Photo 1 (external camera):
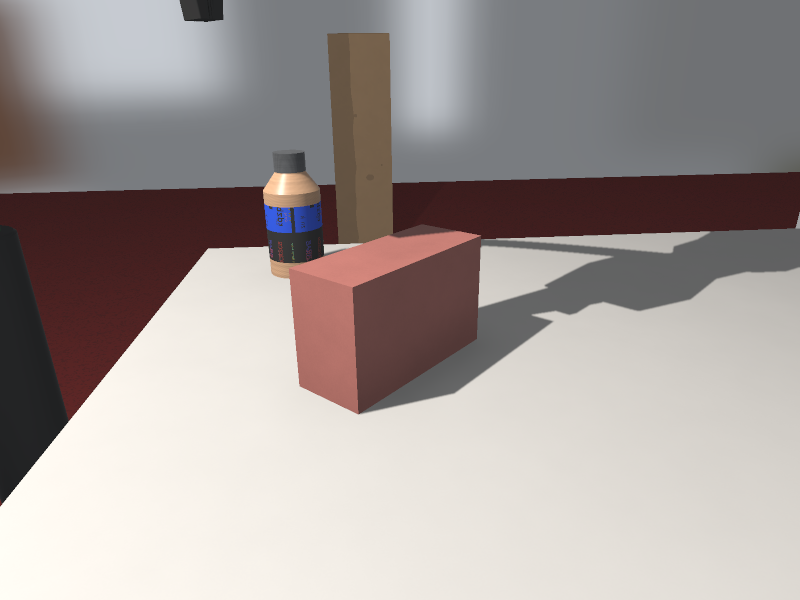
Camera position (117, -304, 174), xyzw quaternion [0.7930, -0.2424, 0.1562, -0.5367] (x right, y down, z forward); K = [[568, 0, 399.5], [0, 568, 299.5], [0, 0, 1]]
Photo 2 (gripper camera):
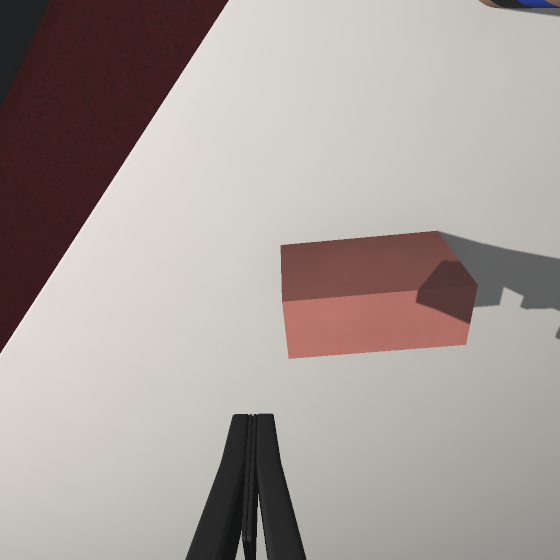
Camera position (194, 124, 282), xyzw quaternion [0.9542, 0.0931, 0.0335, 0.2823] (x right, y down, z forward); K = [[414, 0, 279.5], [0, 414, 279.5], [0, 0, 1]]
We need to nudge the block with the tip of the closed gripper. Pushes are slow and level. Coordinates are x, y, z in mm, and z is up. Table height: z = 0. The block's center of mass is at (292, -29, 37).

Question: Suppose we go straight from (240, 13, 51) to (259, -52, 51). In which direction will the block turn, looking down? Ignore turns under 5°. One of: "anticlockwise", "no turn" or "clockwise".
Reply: anticlockwise
